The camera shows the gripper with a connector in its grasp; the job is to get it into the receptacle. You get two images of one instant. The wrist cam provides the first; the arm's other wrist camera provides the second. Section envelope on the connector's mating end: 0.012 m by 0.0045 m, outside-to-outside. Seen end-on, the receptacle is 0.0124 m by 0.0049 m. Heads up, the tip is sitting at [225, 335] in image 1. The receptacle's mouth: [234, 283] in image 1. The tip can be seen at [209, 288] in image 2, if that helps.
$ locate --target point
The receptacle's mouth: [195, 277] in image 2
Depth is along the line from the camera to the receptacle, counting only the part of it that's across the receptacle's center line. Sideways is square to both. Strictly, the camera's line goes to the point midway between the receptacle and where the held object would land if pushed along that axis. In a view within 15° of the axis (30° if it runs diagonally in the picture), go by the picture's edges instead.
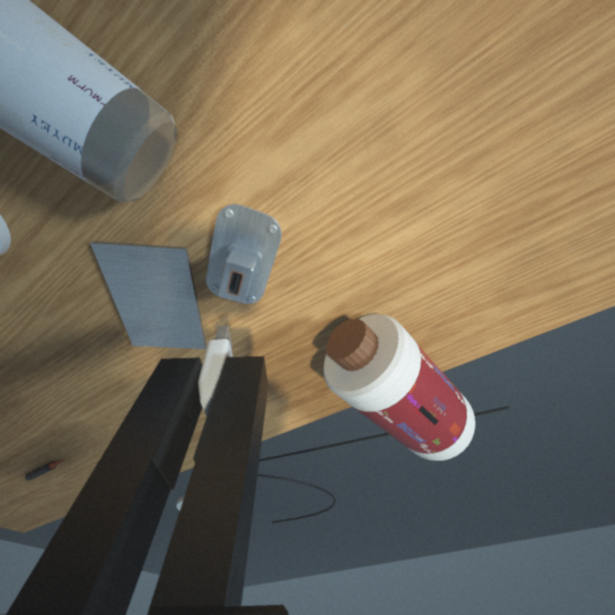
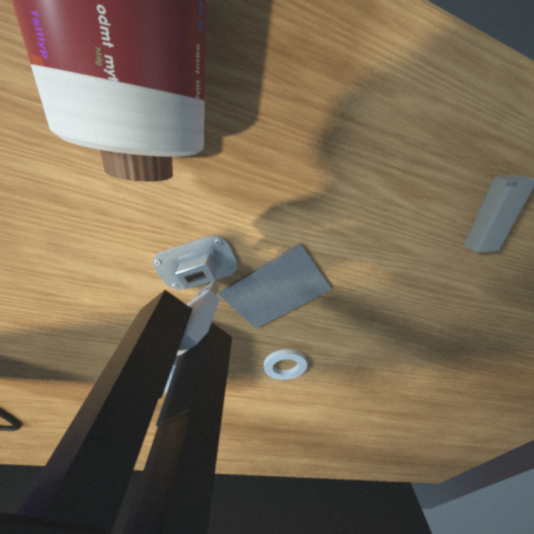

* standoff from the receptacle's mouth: 21.3 mm
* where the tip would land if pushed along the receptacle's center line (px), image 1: [235, 308]
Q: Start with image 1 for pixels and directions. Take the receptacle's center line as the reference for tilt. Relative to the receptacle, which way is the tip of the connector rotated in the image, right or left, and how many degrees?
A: Left, 6 degrees
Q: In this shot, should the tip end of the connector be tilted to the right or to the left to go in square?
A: It should be tilted to the right.
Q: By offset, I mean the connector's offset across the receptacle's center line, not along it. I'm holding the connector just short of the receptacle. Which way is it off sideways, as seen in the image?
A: Right.
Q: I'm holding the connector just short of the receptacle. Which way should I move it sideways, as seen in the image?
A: Left.
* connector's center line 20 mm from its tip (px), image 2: [197, 313]
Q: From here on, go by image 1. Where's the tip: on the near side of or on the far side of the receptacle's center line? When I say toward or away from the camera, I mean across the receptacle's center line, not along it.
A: far side
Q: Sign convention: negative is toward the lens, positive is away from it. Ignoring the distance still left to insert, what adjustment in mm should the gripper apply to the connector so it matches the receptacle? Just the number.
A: -14.7
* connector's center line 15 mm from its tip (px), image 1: [221, 359]
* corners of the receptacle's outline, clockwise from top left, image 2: [184, 277], [202, 271], [206, 277], [188, 282]
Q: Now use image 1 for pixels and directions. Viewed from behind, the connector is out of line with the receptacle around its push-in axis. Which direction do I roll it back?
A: Clockwise
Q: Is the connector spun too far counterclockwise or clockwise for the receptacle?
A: Counterclockwise
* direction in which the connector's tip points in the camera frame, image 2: [0.05, -0.48, 0.88]
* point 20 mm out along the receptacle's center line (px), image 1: [225, 307]
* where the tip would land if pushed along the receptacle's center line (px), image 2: [215, 266]
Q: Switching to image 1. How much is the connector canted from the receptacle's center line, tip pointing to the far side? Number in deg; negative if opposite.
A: +4
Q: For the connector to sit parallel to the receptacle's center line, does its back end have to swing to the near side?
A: no
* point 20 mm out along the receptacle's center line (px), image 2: [187, 298]
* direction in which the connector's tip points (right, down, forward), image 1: [-0.14, -0.56, 0.82]
